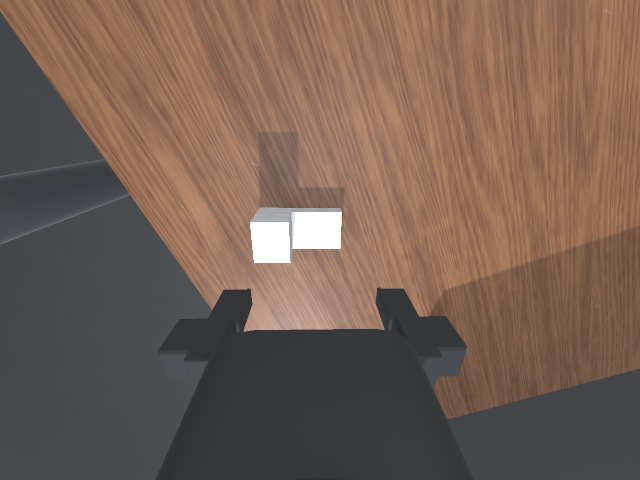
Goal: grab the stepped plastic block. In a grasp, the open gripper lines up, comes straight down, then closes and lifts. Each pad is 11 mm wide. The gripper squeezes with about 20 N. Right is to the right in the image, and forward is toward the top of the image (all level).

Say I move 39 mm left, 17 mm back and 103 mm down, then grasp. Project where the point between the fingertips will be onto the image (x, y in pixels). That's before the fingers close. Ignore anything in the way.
(272, 246)

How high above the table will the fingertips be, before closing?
51 mm

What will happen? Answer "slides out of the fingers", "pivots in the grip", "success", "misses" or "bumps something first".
misses
